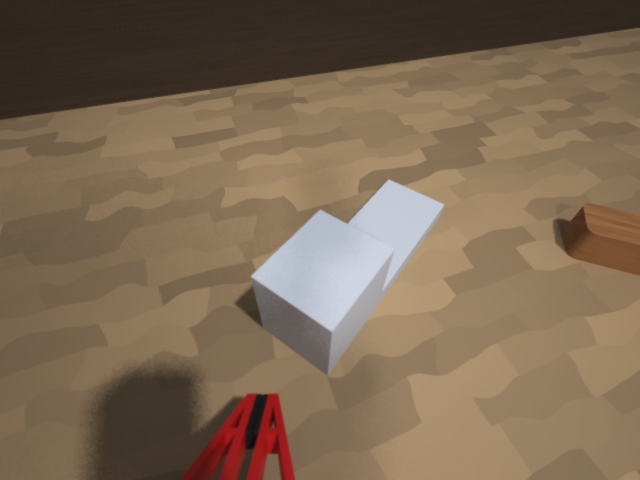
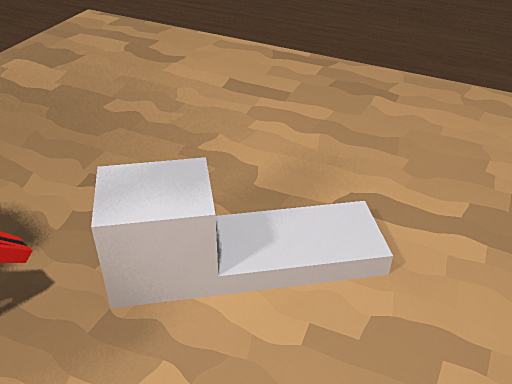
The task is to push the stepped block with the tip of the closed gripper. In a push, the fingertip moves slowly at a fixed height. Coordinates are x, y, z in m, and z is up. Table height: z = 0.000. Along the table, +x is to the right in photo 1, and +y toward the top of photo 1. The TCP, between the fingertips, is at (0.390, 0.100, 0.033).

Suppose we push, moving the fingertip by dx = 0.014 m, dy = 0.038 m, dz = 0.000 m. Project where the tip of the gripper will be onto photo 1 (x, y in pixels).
(303, 310)

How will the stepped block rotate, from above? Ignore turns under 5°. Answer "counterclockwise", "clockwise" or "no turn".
no turn
